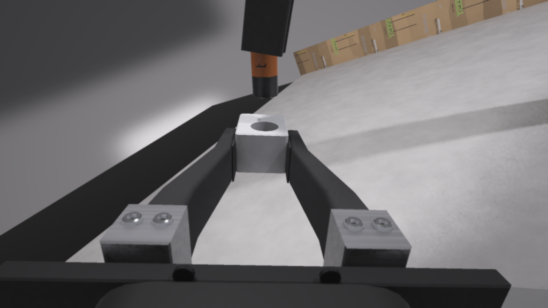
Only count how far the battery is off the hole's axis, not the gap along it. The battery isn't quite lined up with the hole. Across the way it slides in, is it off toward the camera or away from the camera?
away
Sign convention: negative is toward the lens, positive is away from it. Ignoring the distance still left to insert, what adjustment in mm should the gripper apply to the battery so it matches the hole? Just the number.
-10
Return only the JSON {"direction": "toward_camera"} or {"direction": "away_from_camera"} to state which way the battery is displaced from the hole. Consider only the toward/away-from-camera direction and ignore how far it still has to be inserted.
{"direction": "away_from_camera"}
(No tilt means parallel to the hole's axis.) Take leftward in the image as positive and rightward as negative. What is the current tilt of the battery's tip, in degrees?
-4°
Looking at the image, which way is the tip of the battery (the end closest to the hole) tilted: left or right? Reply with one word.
right
